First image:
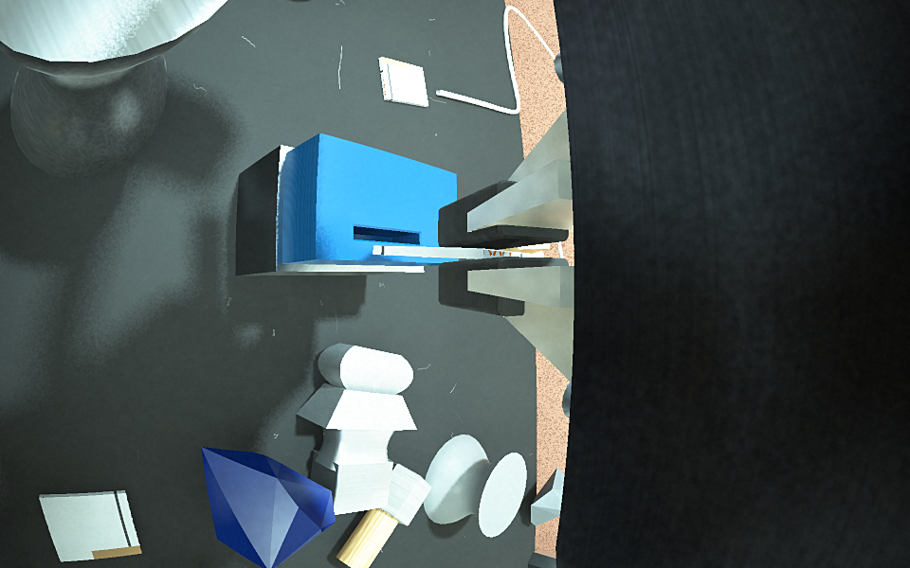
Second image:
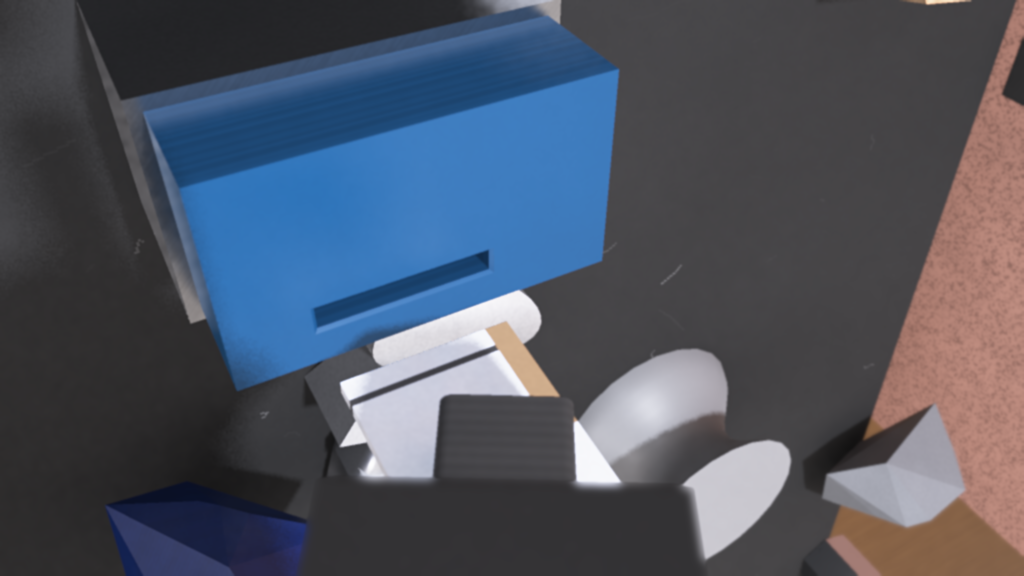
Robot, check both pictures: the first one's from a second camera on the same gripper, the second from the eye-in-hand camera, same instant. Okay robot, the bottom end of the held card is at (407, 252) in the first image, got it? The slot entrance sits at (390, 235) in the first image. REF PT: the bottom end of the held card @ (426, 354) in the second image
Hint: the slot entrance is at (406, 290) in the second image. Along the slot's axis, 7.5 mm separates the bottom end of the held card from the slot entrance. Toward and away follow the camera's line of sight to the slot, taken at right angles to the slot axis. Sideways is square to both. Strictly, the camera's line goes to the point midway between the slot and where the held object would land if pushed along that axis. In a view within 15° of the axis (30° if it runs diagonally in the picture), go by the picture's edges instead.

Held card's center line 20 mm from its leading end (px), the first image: (468, 254)
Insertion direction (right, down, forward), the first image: [-0.80, 0.03, 0.60]
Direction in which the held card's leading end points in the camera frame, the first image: [-0.80, -0.07, 0.60]
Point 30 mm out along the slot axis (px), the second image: (513, 444)
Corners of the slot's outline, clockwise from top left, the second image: (314, 310), (490, 251), (490, 271), (318, 330)
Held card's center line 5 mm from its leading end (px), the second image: (442, 381)
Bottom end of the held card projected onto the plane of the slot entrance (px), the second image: (403, 320)
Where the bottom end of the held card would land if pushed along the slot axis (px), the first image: (388, 254)

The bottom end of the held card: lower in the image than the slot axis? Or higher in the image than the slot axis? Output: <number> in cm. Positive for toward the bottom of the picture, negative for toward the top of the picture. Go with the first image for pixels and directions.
0.5

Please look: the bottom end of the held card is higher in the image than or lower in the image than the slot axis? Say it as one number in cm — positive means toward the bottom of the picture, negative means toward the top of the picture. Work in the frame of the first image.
0.5

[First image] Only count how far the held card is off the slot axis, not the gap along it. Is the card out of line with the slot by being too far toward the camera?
Yes

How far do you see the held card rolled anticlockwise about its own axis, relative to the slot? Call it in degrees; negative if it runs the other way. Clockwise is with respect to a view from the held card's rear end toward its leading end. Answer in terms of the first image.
0

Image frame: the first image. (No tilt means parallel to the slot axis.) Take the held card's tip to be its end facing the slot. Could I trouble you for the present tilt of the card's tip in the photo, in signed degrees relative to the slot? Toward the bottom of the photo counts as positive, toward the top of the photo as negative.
-6°
